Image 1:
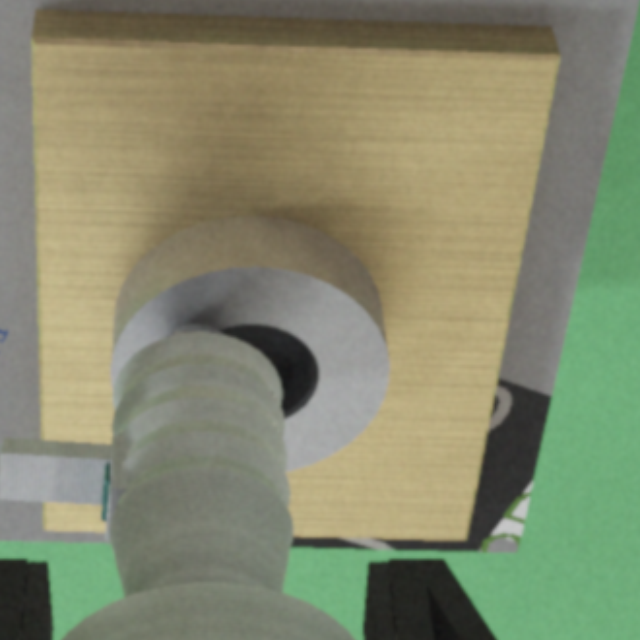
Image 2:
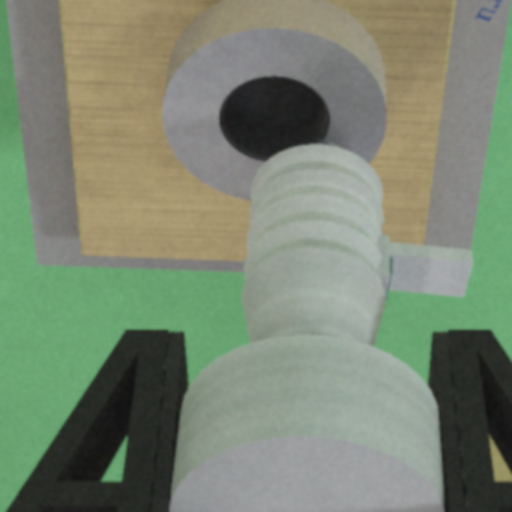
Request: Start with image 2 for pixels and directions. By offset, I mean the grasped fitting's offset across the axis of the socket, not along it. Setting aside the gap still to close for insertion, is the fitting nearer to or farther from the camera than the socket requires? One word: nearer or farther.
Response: farther

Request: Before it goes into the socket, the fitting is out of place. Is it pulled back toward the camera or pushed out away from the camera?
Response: Pushed out

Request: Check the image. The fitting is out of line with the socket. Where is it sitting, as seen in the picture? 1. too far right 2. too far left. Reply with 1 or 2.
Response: 1

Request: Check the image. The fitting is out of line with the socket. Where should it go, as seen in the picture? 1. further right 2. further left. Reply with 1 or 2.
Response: 2

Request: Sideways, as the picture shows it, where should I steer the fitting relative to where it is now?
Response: Further left
